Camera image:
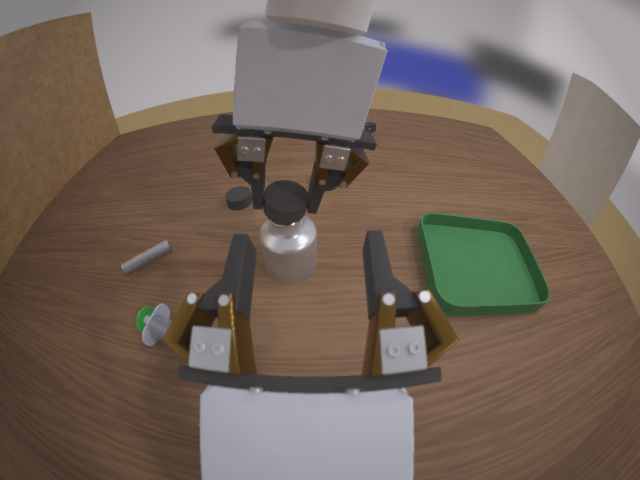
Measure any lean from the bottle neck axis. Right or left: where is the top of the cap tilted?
right

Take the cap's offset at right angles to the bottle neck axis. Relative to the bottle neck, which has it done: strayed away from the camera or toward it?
toward

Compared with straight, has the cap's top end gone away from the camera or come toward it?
Toward
